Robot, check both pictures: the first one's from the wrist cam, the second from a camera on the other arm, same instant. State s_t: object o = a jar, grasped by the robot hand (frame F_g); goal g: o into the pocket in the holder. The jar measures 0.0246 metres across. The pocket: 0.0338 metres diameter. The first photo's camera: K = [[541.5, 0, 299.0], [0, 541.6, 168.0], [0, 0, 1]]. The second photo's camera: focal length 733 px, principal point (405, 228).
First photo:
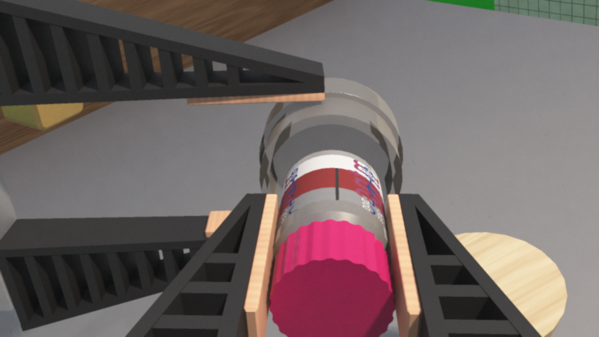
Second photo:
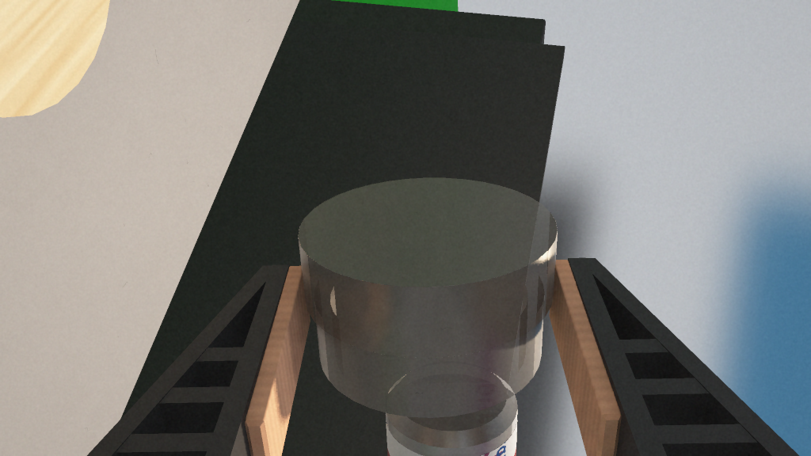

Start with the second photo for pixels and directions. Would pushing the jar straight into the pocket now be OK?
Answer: No. Shift the jar 3.7 mm left. Then slide it straight in.
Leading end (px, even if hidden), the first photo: (331, 189)
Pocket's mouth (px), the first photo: (330, 180)
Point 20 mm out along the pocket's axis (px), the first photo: (329, 221)
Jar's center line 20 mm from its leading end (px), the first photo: (331, 236)
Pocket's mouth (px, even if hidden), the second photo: (429, 345)
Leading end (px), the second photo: (450, 393)
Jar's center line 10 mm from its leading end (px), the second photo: (451, 436)
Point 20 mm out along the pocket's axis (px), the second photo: (432, 434)
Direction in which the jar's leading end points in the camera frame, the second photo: [-0.03, -0.91, -0.42]
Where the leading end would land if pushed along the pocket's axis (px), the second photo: (450, 344)
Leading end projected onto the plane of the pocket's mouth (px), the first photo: (332, 168)
